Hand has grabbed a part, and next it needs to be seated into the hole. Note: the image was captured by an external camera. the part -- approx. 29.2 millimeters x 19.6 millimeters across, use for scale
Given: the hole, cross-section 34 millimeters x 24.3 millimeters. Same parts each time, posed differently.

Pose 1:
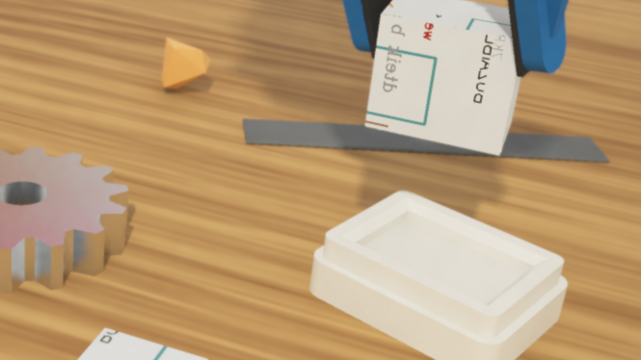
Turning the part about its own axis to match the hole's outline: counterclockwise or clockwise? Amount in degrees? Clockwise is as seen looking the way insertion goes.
20° clockwise

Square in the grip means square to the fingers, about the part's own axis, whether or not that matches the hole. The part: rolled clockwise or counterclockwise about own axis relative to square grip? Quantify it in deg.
22° counterclockwise
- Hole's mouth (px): (444, 247)

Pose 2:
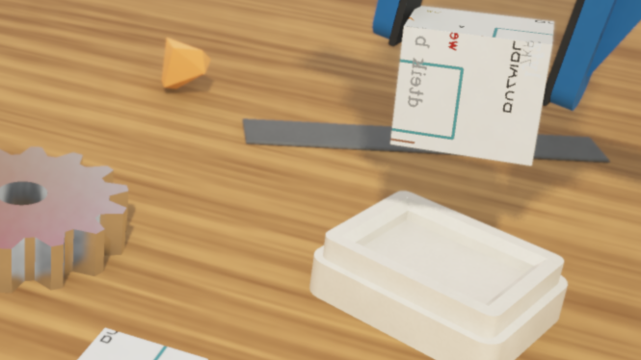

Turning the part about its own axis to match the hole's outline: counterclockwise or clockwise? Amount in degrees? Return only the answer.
23° clockwise

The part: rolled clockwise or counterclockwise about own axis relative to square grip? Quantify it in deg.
14° counterclockwise
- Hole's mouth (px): (444, 247)

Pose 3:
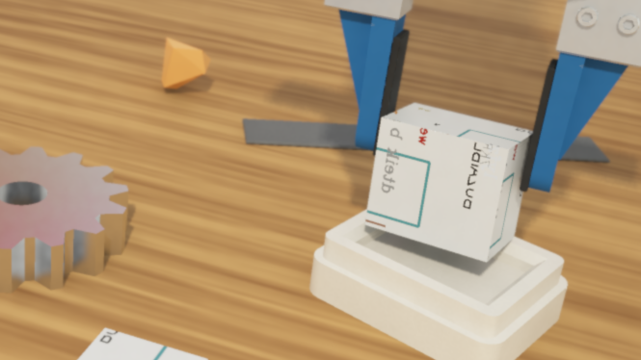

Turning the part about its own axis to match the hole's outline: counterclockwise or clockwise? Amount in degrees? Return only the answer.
8° clockwise

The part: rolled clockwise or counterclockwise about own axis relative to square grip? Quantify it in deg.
11° clockwise
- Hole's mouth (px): (444, 247)

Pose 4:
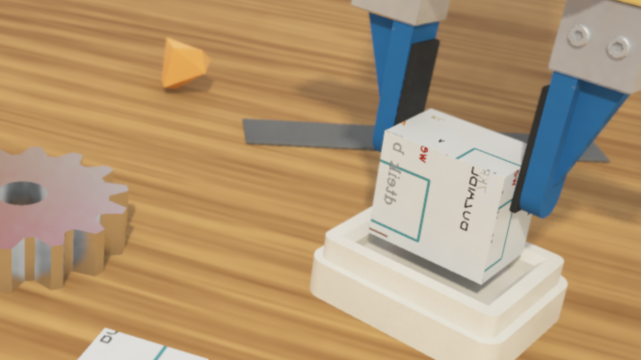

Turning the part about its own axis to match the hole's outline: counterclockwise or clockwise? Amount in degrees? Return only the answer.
0°

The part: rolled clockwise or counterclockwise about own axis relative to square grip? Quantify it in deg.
0°
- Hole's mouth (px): (444, 247)

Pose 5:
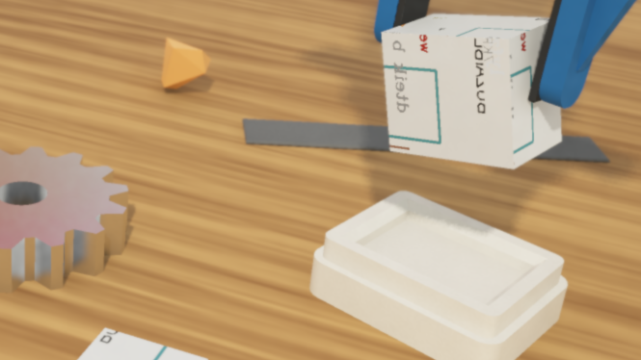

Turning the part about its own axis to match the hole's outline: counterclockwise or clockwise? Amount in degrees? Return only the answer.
3° counterclockwise

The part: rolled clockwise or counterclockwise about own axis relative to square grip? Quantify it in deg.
0°
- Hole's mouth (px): (444, 247)

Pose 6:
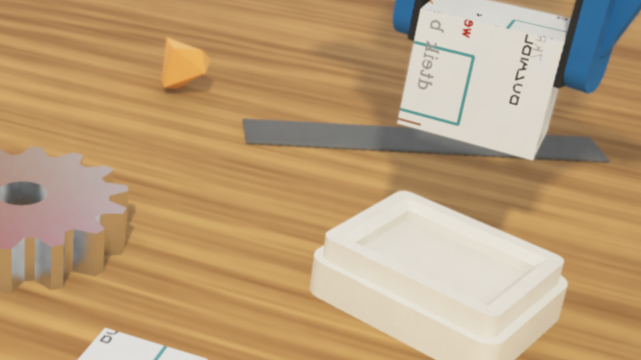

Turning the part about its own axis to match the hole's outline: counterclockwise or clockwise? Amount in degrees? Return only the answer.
16° clockwise

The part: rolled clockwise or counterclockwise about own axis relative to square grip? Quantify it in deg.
16° counterclockwise
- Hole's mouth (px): (444, 247)

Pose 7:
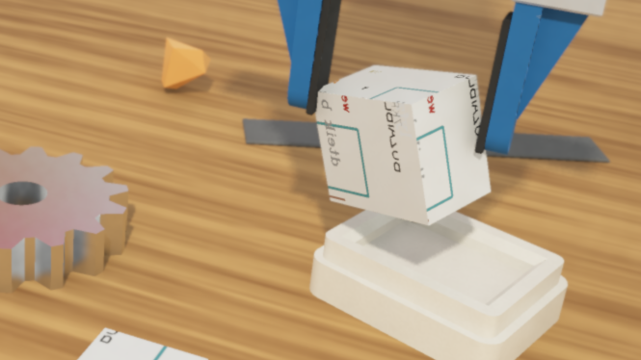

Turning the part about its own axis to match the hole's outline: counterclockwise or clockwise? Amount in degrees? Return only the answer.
11° counterclockwise

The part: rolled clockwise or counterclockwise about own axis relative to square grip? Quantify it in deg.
30° clockwise
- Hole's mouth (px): (444, 247)

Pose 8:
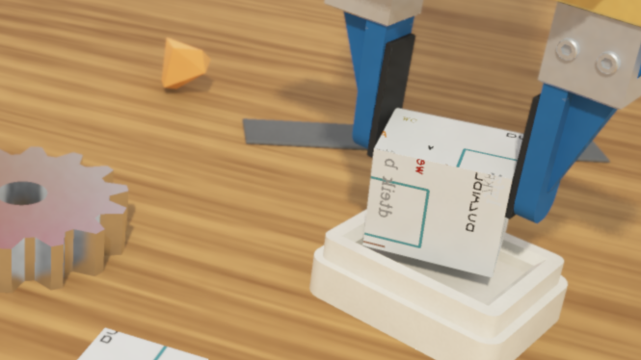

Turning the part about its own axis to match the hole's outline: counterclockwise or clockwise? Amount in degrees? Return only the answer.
20° clockwise

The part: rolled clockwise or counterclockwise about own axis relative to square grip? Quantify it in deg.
20° counterclockwise
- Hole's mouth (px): (444, 247)
